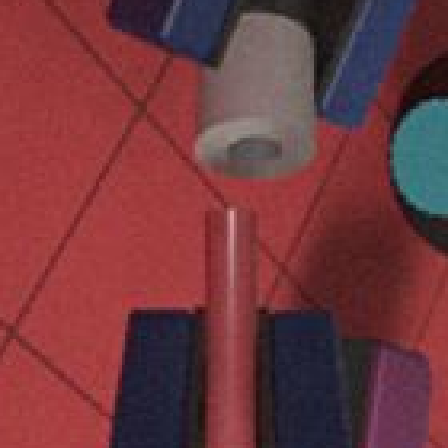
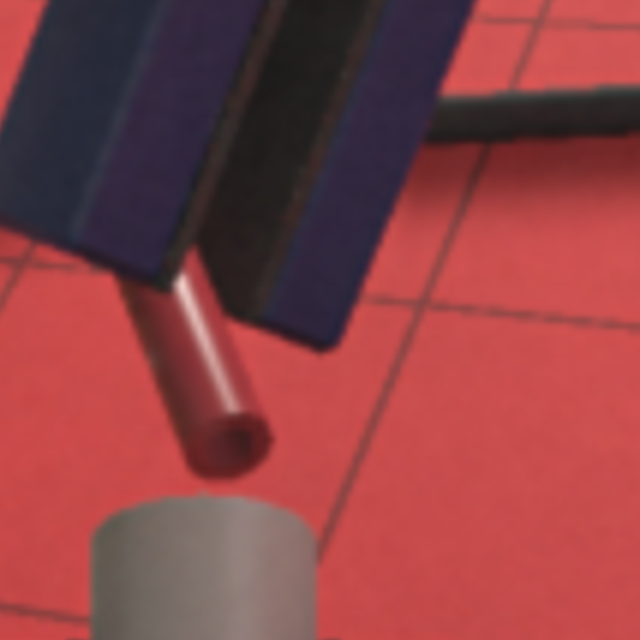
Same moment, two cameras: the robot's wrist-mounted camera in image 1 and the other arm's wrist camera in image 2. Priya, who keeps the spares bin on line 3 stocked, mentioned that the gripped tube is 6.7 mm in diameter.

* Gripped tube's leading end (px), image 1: (231, 211)
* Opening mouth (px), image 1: (255, 150)
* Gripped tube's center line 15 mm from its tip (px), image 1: (231, 327)
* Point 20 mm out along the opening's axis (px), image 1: (254, 289)
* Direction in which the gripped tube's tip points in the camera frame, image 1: [0.00, -1.00, -0.01]
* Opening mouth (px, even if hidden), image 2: (203, 543)
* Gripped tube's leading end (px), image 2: (229, 448)
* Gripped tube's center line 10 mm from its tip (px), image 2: (192, 359)
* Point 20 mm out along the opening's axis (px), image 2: (203, 293)
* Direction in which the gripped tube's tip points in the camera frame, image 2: [0.26, 0.70, -0.66]
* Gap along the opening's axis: 8.6 mm
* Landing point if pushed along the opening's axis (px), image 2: (229, 557)
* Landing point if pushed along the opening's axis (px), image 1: (232, 153)
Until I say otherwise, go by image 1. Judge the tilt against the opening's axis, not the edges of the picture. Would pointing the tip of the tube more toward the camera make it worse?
Yes
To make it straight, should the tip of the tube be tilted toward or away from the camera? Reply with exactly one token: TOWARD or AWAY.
AWAY
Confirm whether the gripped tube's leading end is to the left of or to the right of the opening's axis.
Left
